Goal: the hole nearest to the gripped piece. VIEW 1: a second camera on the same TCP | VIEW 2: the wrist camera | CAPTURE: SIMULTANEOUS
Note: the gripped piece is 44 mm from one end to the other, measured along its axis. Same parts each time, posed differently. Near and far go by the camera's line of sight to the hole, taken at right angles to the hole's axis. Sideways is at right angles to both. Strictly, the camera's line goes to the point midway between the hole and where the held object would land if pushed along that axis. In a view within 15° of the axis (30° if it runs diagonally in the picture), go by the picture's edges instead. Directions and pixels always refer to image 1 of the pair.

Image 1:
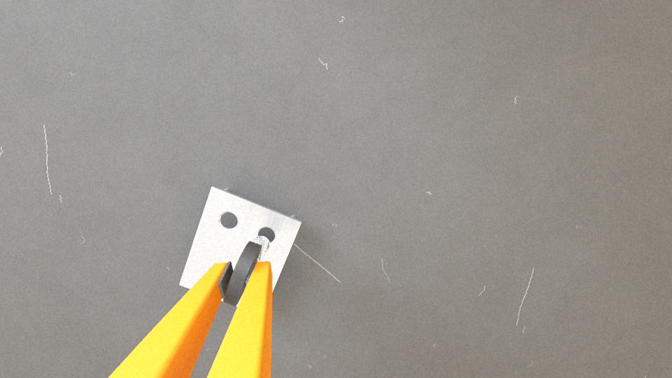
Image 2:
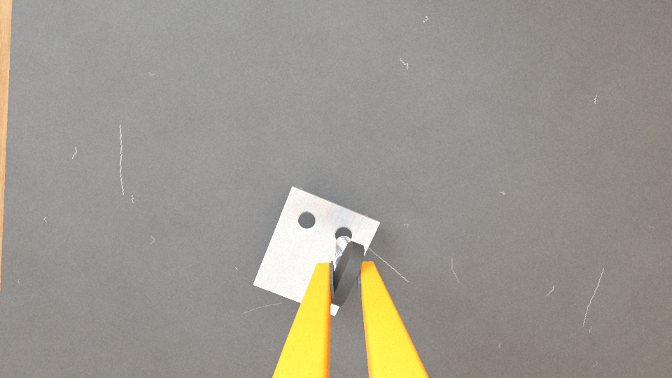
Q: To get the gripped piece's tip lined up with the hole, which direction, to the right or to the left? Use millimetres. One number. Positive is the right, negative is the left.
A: 0.0
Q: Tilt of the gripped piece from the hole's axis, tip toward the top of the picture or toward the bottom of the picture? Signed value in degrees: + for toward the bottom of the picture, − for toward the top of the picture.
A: 0
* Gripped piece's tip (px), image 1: (261, 243)
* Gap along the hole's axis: 10.8 mm

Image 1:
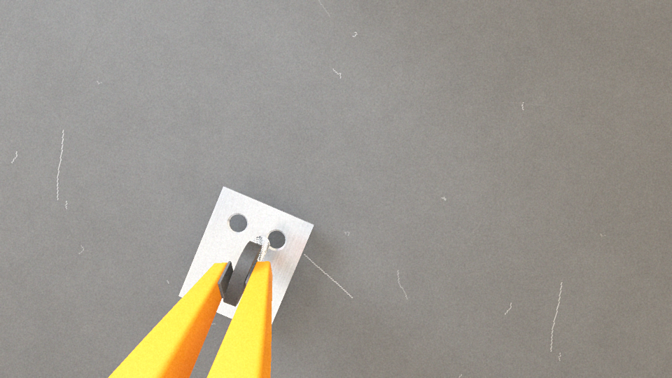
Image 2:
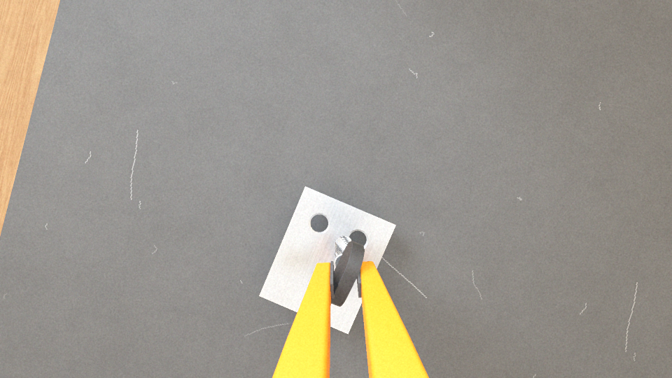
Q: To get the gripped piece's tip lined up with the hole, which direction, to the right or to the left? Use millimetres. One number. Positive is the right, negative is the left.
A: 8.0
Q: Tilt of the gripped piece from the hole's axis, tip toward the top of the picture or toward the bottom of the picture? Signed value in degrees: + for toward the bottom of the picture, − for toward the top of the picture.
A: -11
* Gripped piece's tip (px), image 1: (261, 243)
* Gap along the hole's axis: 1.6 mm

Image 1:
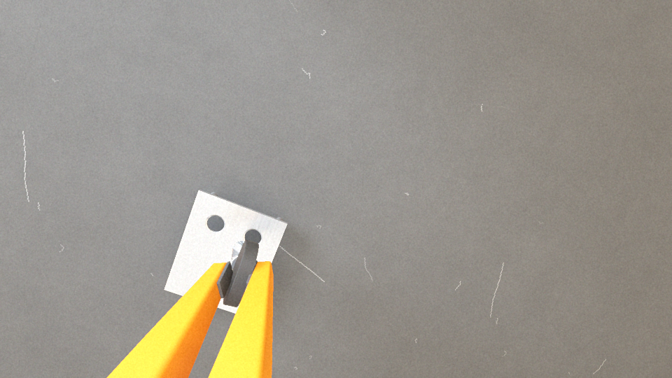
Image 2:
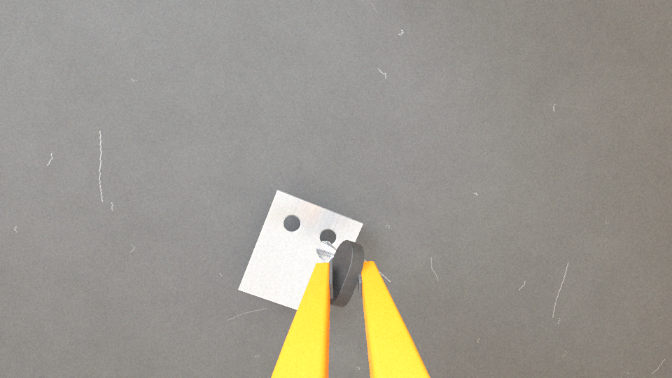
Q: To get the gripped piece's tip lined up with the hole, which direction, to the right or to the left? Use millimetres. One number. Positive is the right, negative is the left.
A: 2.3
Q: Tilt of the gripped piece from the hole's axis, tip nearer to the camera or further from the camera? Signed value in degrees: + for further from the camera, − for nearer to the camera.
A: 9
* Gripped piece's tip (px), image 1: (241, 248)
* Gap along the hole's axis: 16.6 mm

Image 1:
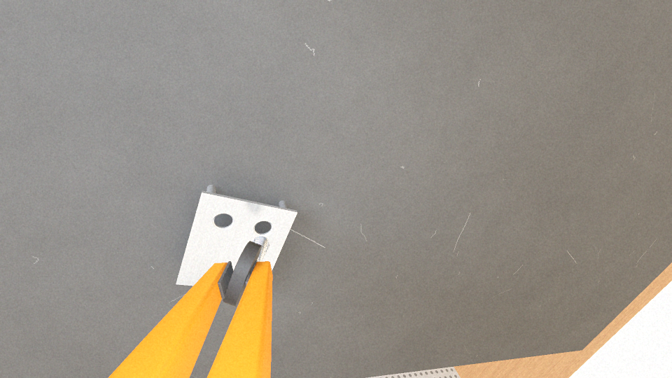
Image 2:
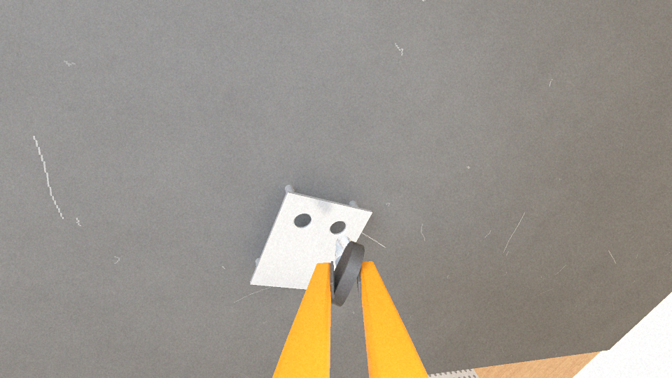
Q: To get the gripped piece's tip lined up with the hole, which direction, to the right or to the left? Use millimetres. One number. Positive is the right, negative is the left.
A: 2.2
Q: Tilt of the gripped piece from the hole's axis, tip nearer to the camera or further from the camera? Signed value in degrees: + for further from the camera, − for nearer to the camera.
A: 19
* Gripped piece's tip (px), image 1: (261, 243)
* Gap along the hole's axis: 16.9 mm
